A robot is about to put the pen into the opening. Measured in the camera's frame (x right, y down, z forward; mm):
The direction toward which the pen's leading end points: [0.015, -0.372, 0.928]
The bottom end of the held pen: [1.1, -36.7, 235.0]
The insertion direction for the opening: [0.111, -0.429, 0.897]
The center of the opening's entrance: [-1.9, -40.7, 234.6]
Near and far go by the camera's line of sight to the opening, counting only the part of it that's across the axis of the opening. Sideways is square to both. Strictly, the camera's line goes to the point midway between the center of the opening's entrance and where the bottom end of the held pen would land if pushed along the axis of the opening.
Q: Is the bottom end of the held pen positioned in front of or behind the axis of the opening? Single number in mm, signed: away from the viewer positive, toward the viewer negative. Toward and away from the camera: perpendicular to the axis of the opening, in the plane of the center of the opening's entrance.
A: 2

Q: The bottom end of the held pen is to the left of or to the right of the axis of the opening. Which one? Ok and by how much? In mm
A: Right, 4 mm

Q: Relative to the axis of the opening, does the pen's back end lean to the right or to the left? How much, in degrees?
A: Right, 4°

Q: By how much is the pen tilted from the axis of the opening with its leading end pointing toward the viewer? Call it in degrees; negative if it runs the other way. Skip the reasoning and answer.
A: -5
